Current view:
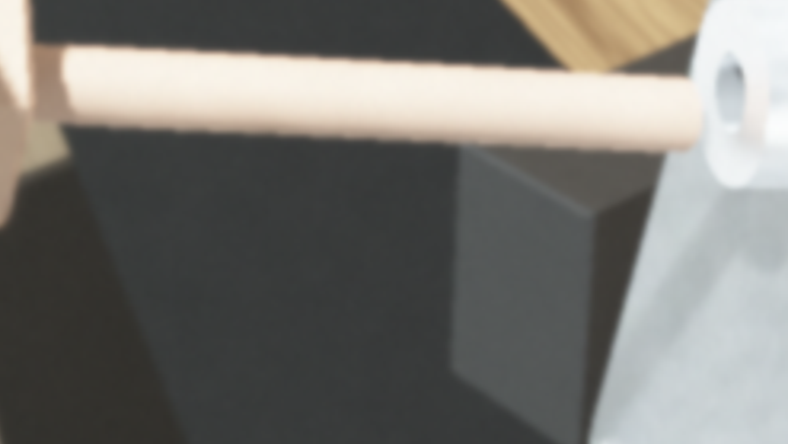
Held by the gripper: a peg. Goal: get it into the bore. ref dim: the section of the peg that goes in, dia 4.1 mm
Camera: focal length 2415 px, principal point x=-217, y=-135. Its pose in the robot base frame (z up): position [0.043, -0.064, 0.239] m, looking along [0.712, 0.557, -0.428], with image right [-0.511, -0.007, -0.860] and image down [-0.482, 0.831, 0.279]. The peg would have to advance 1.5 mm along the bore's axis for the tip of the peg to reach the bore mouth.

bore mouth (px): x=730, y=91
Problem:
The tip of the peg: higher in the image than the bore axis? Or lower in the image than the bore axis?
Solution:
lower
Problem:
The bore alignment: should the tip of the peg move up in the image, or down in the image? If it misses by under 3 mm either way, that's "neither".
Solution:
neither
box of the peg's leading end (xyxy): [664, 78, 702, 152]
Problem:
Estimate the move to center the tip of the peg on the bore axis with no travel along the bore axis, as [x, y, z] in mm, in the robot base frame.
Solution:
[-1.3, -2.9, 0.8]
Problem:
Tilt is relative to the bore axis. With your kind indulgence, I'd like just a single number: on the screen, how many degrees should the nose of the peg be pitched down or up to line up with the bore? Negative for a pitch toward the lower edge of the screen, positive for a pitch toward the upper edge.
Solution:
+2.3°
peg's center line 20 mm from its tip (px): x=337, y=98
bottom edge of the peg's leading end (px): x=683, y=152
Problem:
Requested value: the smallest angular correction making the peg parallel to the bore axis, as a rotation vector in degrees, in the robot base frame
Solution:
[-6, 5, 4]
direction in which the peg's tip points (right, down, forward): [0.99, 0.06, 0.14]
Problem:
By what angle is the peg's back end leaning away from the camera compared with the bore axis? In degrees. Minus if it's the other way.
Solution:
-8.1
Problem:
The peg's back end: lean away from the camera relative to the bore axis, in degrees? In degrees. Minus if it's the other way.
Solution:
-8.1
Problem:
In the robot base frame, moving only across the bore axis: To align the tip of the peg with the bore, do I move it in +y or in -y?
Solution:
-y
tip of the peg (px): x=683, y=115
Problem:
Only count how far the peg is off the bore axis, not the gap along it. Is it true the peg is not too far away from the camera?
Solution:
No
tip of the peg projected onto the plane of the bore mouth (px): x=709, y=115
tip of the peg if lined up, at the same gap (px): x=703, y=91
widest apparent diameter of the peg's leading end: 74 px
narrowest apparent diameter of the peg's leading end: 37 px
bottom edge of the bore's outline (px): x=731, y=132
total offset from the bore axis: 3.3 mm
